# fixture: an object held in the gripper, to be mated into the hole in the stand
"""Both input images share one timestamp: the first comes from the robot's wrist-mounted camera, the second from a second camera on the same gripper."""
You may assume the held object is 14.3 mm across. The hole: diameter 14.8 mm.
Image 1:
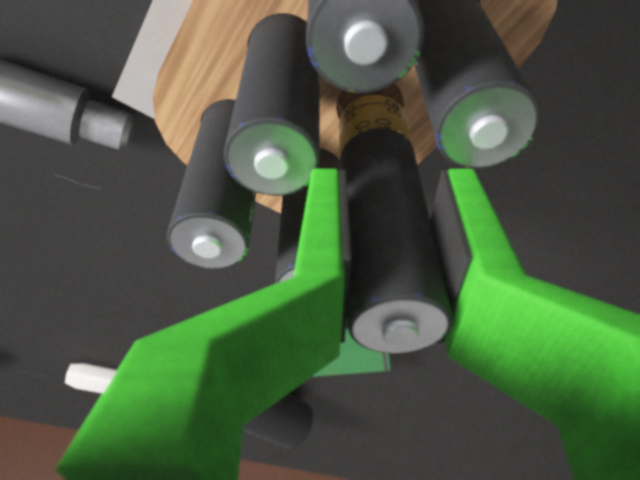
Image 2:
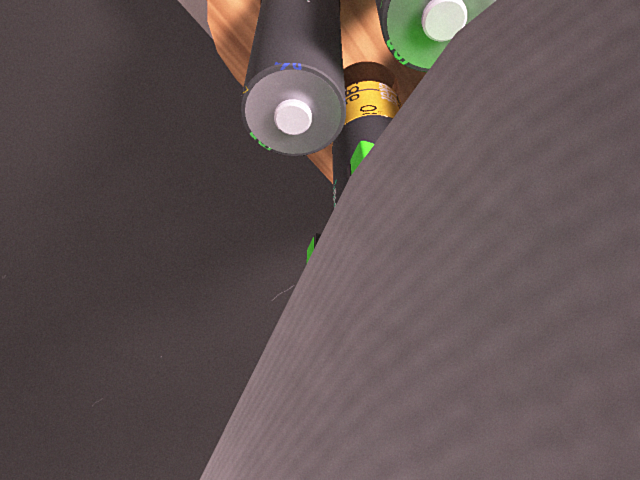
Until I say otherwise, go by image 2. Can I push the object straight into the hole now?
Yes. It's lined up and straight, so push it straight in.
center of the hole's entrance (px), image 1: (369, 107)
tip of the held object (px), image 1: (372, 124)
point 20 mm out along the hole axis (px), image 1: (377, 163)
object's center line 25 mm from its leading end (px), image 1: (383, 205)
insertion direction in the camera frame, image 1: [0.00, -0.73, 0.69]
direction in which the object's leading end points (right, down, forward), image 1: [0.00, -0.73, 0.69]
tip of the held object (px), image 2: (366, 112)
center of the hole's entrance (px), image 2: (364, 94)
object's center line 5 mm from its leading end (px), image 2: (368, 126)
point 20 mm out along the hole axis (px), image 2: (371, 151)
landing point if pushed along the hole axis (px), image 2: (364, 94)
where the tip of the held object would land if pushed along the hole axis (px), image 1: (370, 107)
